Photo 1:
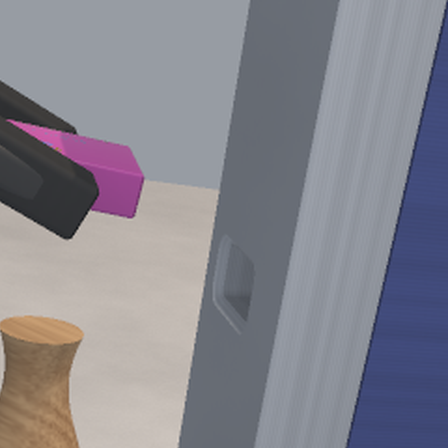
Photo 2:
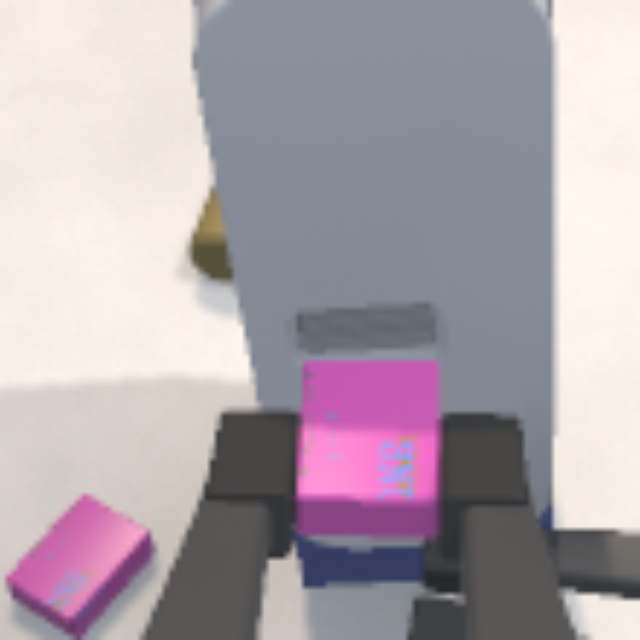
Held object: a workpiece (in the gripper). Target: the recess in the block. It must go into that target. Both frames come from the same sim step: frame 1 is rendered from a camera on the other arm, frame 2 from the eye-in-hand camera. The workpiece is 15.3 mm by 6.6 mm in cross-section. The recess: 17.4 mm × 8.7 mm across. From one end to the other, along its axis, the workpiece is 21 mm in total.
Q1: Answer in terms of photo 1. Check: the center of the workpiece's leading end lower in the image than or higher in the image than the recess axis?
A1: higher
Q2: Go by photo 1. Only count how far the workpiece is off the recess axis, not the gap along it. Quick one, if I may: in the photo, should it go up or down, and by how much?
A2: Down, 13 mm
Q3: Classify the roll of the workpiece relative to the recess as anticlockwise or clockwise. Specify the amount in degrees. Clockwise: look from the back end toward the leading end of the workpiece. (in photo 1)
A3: 4 deg clockwise
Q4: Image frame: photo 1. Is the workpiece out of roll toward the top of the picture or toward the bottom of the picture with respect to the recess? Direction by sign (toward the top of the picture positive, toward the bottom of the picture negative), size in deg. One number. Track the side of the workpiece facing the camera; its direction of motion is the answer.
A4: -4
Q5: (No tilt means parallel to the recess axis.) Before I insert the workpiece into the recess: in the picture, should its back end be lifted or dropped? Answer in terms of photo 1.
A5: Dropped
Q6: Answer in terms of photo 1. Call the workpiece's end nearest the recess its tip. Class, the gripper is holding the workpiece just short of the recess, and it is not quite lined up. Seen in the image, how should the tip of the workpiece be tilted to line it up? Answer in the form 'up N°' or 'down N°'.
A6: up 6°
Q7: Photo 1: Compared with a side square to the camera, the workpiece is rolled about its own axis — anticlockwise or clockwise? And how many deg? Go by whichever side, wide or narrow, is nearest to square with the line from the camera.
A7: 14 deg clockwise
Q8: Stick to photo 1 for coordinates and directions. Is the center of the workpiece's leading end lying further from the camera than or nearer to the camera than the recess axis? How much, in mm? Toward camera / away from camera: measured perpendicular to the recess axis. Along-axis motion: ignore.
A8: 4 mm nearer
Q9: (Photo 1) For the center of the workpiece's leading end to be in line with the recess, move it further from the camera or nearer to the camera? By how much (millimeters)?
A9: 4 mm further
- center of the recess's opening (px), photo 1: x=232, y=283
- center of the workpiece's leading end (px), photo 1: x=132, y=182
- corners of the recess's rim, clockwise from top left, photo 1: x=222, y=240, x=252, y=271, x=242, y=328, x=213, y=293
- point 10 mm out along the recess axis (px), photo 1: x=170, y=278
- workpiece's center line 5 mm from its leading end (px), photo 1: x=99, y=175
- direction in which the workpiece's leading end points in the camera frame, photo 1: [0.96, 0.13, 0.26]
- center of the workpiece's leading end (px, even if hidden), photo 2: x=371, y=378
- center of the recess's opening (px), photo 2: x=367, y=337
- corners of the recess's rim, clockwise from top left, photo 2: x=294, y=319, x=434, y=309, x=437, y=354, x=302, y=363
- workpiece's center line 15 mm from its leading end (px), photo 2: x=368, y=476
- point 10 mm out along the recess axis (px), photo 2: x=368, y=399
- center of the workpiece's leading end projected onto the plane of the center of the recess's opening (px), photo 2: x=368, y=261
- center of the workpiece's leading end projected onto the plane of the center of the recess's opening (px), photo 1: x=250, y=193
